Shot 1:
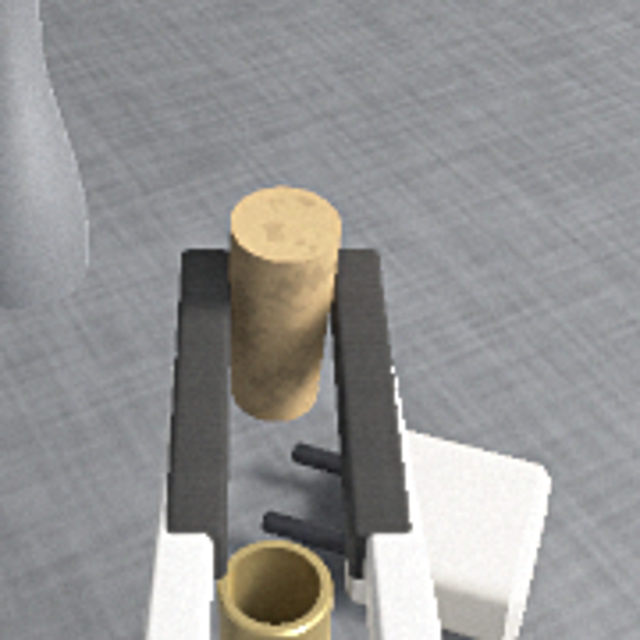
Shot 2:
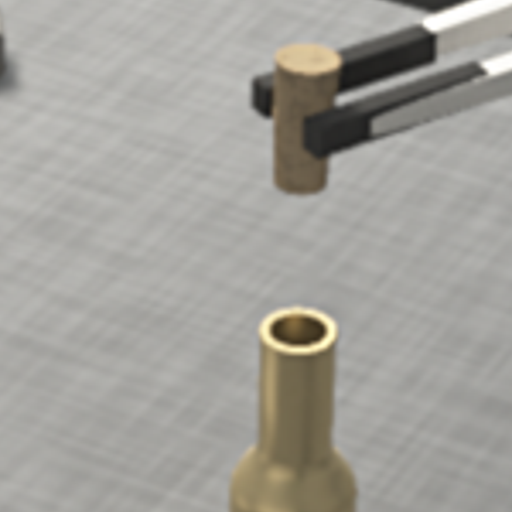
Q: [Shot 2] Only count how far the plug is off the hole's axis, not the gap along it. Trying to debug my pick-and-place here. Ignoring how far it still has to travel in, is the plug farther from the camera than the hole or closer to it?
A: Closer
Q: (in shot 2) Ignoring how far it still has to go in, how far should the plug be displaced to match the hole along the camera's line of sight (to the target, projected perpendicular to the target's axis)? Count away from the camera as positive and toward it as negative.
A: +1.0 mm
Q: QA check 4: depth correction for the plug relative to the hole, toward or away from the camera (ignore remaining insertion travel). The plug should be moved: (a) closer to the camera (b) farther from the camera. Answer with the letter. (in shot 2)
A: b
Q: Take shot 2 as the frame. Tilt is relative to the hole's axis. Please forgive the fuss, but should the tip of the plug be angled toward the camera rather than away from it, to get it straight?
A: No
